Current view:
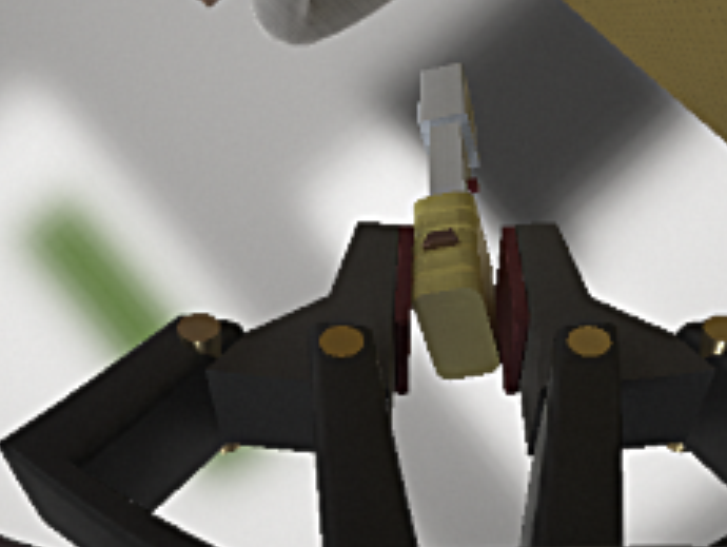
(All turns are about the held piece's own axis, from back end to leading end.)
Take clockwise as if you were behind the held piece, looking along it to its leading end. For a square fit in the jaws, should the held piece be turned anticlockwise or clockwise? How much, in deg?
Clockwise, 15°
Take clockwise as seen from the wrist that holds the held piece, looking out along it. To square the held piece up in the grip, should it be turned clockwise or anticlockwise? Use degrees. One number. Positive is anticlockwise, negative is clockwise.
-15
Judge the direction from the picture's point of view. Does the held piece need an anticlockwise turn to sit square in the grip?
No
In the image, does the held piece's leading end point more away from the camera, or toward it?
Away
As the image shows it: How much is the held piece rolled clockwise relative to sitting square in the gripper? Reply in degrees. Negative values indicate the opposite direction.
-15
